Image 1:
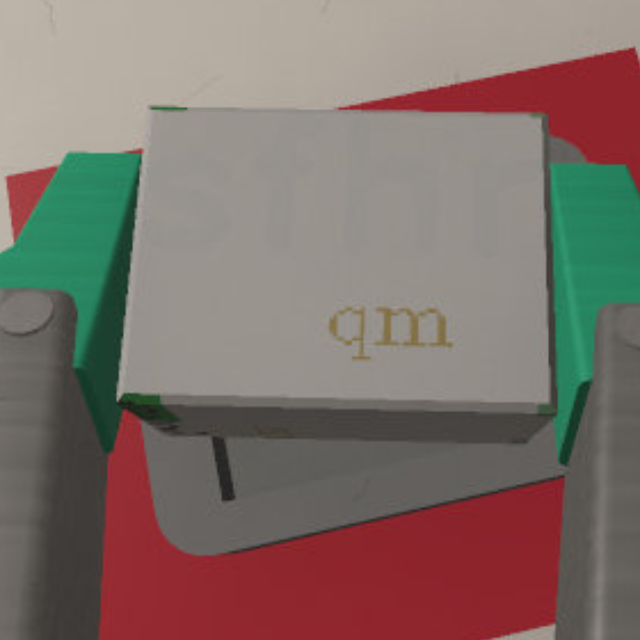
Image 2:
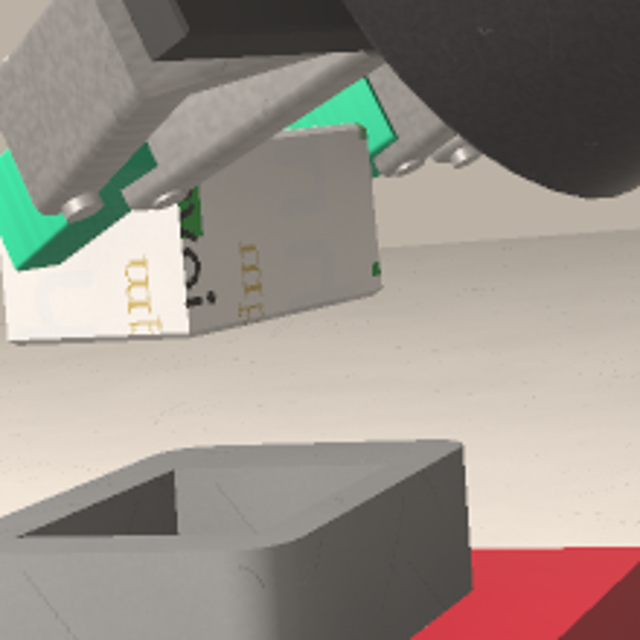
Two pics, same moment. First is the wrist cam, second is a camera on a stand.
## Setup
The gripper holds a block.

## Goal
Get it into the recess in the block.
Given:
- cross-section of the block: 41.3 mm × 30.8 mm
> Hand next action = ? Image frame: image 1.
Twist the block 14° anticlockwise, as seen from its back end. Then push it straight in.
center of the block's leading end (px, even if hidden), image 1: (350, 312)
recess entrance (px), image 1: (353, 350)
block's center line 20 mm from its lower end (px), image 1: (343, 262)
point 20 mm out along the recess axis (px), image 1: (349, 320)
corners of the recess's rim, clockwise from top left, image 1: (182, 272), (473, 210), (532, 431), (222, 502)
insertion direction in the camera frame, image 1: [0.00, 0.28, 0.96]
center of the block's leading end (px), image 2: (202, 319)
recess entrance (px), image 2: (213, 498)
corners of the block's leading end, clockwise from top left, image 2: (17, 345), (213, 304), (374, 295), (189, 338)
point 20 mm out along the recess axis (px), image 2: (203, 349)
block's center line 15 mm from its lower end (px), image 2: (192, 209)
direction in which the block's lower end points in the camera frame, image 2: [0.10, 0.99, -0.07]
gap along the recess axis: 23.9 mm
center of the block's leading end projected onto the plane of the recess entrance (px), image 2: (213, 498)
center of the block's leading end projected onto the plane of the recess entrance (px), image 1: (354, 350)
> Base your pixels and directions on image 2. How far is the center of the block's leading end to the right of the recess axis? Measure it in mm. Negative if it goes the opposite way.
0.1
